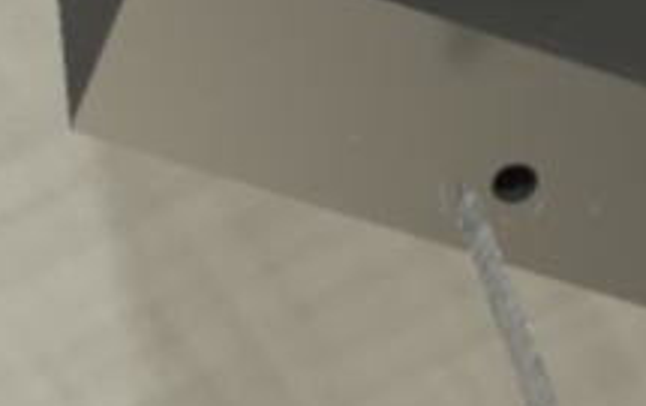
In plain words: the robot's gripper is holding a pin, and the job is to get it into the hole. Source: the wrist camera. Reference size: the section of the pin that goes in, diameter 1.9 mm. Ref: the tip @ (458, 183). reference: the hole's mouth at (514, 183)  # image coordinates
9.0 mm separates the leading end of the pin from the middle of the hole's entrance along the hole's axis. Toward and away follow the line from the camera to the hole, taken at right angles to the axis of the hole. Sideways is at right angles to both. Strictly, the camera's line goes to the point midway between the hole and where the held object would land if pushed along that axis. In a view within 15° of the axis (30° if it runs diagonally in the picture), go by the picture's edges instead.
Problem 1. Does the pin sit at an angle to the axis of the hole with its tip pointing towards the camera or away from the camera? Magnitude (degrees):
1° towards
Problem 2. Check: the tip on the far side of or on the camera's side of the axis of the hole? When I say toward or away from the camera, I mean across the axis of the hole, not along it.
Camera's side
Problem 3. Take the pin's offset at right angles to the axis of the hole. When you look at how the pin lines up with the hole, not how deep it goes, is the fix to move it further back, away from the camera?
Yes
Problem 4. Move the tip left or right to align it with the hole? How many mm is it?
4 mm right
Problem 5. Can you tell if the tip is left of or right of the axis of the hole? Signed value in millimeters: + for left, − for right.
4
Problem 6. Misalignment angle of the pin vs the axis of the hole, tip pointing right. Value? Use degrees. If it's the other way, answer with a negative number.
0
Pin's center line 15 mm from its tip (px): (500, 294)
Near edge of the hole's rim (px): (507, 165)
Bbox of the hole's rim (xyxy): [491, 163, 537, 203]
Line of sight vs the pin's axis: 32°
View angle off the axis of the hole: 32°
